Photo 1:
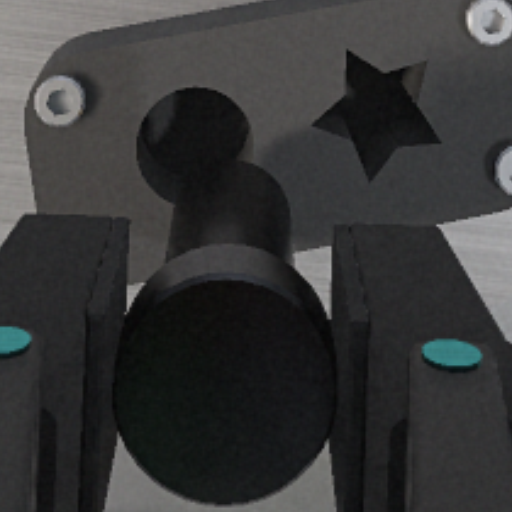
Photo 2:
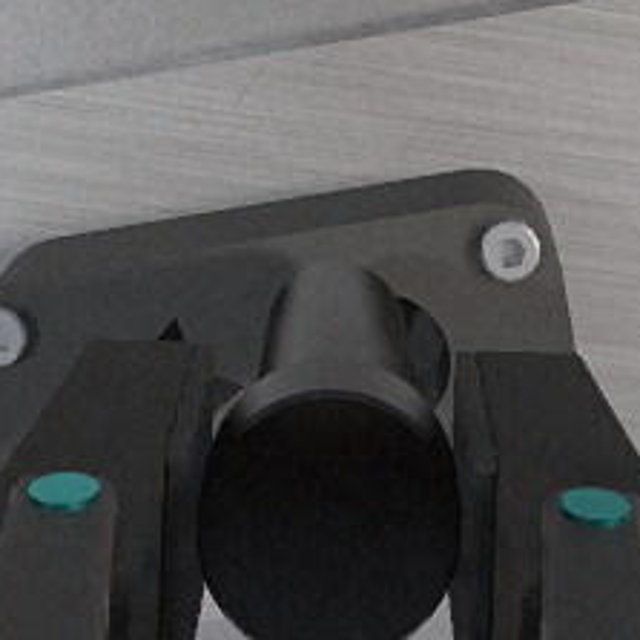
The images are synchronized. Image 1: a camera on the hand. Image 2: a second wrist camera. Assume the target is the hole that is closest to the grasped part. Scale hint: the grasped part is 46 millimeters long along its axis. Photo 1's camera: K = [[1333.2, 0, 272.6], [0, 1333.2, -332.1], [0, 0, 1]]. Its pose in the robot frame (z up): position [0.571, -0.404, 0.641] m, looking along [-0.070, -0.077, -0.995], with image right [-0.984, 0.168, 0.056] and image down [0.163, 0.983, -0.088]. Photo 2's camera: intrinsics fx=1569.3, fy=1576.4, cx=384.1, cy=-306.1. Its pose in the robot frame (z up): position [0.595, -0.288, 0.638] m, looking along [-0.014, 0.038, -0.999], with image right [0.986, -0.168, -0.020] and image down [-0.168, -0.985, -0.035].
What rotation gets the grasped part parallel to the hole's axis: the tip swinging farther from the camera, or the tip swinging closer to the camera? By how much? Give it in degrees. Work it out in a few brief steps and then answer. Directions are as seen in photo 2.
If it were straight, the grasped part would be seen about 20° from end-on
It's seen about 18° from end-on
Its tail end leans 20 - 18 = 2° closer to the camera, so its tip points farther from the camera
Answer: Closer, 2 degrees

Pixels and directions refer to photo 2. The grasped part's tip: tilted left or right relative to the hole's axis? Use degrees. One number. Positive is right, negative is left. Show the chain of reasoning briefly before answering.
Tip at (336, 330)
30 mm back along its center line: (332, 444)
If it were straight, that would be at (319, 453)
The difference has a component of 11.7 px right
At about 11.1 px/mm, that's 11.7 / 11.1 = 1.1 mm
Its tail end leans asin(1.1 / 30) = 2° that way, so its tip points left
Answer: -2

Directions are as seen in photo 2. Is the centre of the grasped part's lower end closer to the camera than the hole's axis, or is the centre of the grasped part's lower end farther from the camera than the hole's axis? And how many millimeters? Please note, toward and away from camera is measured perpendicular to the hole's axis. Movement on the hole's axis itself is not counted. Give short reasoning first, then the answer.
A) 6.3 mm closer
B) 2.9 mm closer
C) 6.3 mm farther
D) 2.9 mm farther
Photo 2: tip at (336, 330), hole at (381, 364)
Photo 1: tip at (231, 218), hole at (195, 147)
Let g be the gap along the axis, d the offset away from photo 2's camera, and s the offset to the right in photo 2
s ≈ -5.4 mm
In photo 2 it looks -3.1 mm out along the axis: 0.36 g + 0.93 d + 0.04 s = -3.1
In photo 1 it looks 8.6 mm out along the axis: 0.25 g - 0.96 d - 0.09 s = 8.6
Solving: g = 8.3 mm, d = -6.3 mm
Answer: A
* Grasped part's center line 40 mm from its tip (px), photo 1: (226, 360)
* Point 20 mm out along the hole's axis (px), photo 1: (194, 192)
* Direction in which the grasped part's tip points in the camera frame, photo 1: [-0.02, 0.06, 1.00]
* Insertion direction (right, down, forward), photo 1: [-0.06, 0.09, 0.99]
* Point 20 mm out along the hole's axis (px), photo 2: (377, 441)
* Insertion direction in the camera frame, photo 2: [0.02, 0.04, 1.00]
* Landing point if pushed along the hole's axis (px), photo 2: (340, 303)
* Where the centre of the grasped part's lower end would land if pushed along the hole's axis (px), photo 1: (230, 198)

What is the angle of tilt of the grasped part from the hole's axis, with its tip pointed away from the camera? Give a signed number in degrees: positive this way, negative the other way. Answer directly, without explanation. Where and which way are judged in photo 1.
-1

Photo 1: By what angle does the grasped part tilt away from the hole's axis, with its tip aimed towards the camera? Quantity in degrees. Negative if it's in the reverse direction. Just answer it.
1
